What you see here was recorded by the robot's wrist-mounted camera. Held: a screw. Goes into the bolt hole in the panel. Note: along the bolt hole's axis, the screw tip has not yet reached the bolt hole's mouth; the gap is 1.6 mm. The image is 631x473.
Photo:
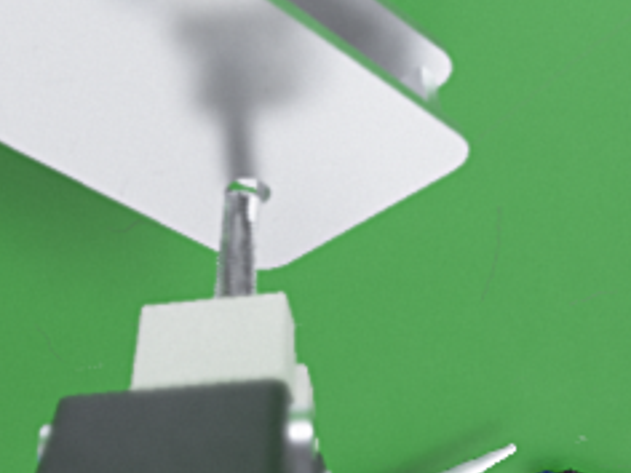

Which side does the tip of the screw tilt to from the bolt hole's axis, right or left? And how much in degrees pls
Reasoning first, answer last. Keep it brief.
Tip at [241, 200]
10 mm back along its center line: [236, 266]
If it were straight, that would be at [242, 266]
The difference has a component of 5.4 px left
At about 8.07 px/mm, that's 5.4 / 8.07 = 0.7 mm
Its rear end leans asin(0.7 / 10) = 4° that way, so its tip points right
Answer: Right, 4 deg
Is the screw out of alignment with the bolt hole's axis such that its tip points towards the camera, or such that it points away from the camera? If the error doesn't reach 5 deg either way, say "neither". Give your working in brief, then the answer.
Tip at [241, 200]
10 mm back along its center line: [236, 266]
If it were straight, that would be at [242, 266]
The difference has a component of 0.5 px away from the camera
At about 4.38 px/mm, that's 0.5 / 4.38 = 0.1 mm
Its rear end leans asin(0.1 / 10) = 1° that way, so its tip points towards the camera
Answer: neither
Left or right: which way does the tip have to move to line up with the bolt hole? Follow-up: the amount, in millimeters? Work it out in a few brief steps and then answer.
Tip at [241, 200], bolt hole at [247, 193]
Gap along the axis ≈ 1.6 mm
Pushed straight in, it lands at [241, 190]
Its miss has a component of 5.6 px left
Scale that way ≈ 7.59 px/mm
Offset = 5.6 / 7.59 = 0.7 mm
Answer: Right, 0.7 mm
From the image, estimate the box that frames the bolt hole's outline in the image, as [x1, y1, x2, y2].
[223, 179, 271, 207]
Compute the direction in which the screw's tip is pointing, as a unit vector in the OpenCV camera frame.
[0.07, -0.76, 0.65]
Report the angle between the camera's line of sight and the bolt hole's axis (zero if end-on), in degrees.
53 deg
